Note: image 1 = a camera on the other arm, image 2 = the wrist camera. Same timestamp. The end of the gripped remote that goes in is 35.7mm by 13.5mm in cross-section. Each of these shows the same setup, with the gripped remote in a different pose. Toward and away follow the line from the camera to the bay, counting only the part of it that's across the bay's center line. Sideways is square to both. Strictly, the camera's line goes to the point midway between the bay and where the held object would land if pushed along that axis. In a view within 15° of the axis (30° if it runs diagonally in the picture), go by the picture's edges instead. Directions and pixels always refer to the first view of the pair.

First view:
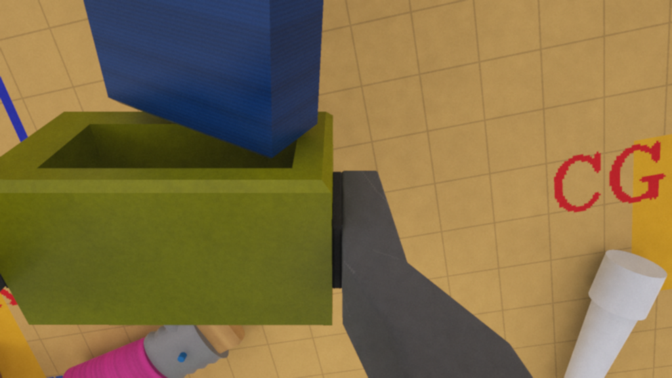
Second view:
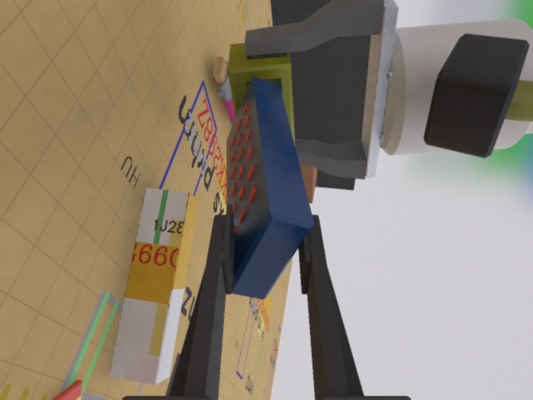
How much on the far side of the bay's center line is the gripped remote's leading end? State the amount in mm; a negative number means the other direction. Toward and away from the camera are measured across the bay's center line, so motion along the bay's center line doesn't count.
5
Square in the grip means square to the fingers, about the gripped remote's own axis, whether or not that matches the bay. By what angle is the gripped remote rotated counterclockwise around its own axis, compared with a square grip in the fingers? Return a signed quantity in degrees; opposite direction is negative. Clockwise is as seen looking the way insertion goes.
-22
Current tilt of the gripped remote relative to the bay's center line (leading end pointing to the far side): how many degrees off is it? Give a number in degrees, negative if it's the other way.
5
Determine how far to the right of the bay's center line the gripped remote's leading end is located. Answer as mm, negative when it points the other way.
6
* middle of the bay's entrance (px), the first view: (181, 144)

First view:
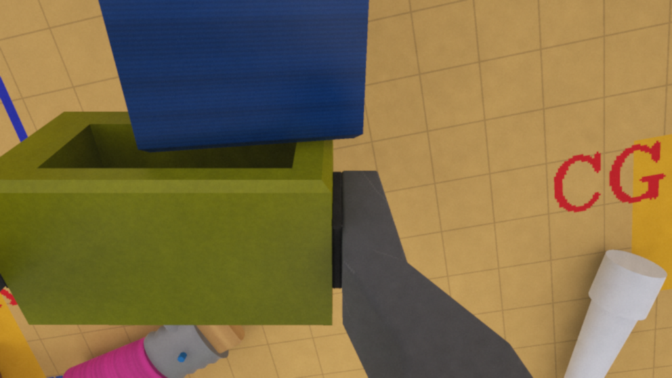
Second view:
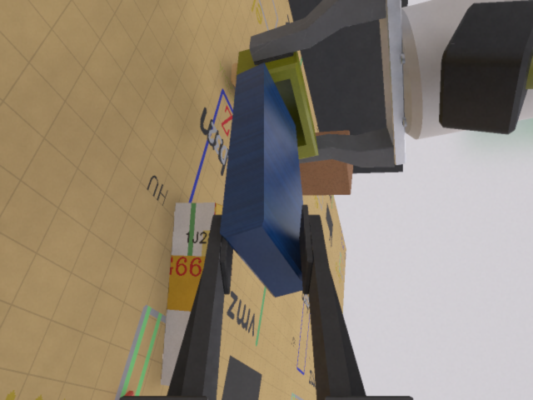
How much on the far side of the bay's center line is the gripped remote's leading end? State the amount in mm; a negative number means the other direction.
1
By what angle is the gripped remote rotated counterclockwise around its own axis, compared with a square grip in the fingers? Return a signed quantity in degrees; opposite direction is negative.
25
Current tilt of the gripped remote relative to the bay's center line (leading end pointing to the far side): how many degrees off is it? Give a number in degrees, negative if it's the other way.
0
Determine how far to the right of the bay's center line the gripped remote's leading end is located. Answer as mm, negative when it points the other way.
12
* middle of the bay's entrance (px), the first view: (181, 144)

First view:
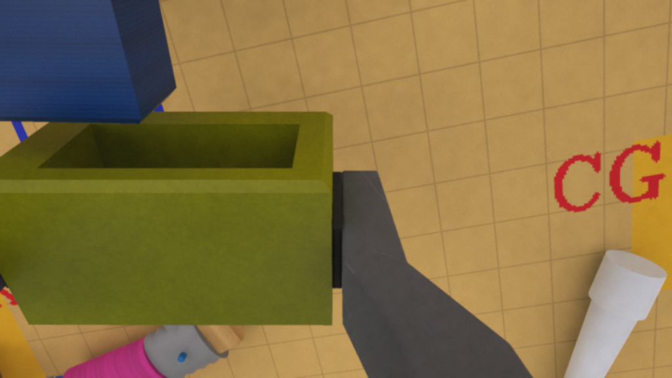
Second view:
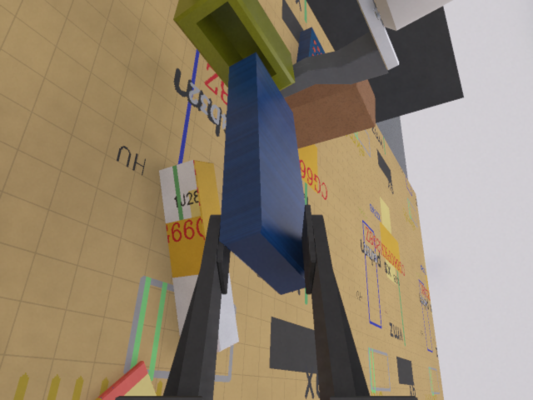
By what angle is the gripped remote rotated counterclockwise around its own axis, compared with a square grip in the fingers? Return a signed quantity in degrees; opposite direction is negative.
29
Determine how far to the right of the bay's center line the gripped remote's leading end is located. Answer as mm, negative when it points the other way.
-17
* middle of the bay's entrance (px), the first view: (181, 144)

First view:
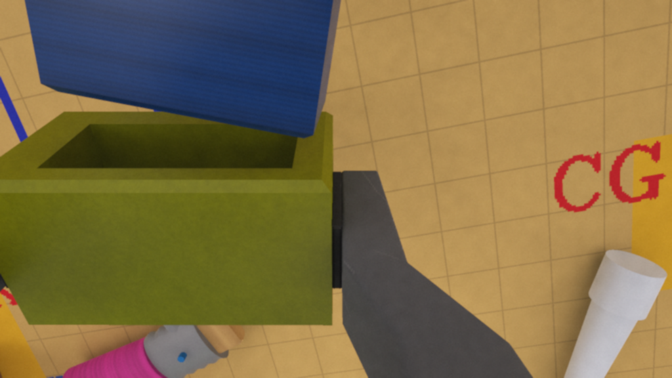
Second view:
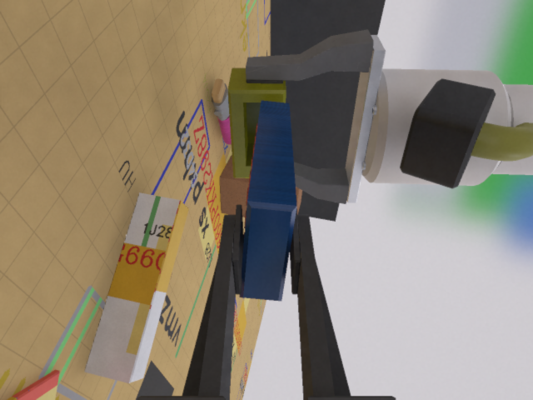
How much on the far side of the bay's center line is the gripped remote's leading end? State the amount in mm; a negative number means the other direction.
-8
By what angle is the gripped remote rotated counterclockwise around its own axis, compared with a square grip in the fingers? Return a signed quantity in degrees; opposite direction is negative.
-6
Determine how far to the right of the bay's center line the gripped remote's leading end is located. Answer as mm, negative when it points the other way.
3
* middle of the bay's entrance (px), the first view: (181, 144)

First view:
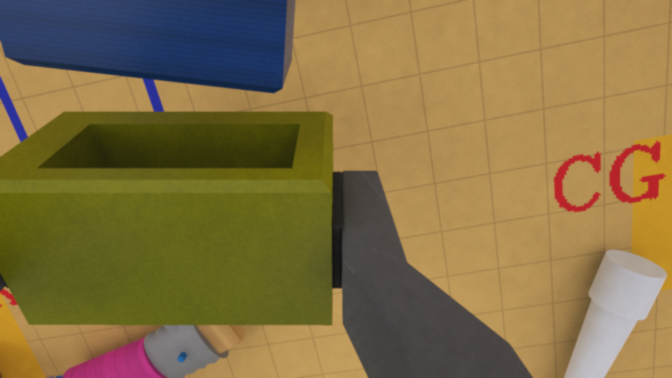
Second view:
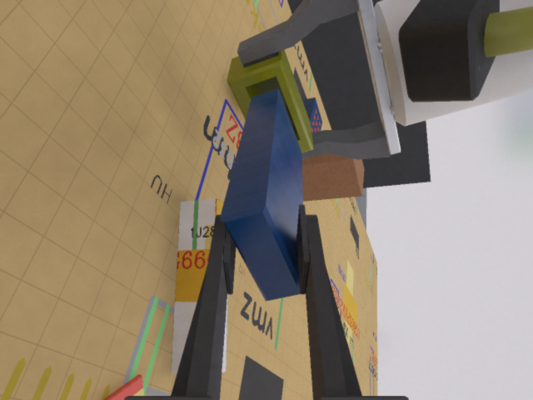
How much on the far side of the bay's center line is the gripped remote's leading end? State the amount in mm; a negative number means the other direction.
-3
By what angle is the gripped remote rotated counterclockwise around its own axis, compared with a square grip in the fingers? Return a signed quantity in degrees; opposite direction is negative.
21
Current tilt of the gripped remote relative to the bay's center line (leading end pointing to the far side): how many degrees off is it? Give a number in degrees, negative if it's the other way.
3
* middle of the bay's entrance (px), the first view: (181, 144)
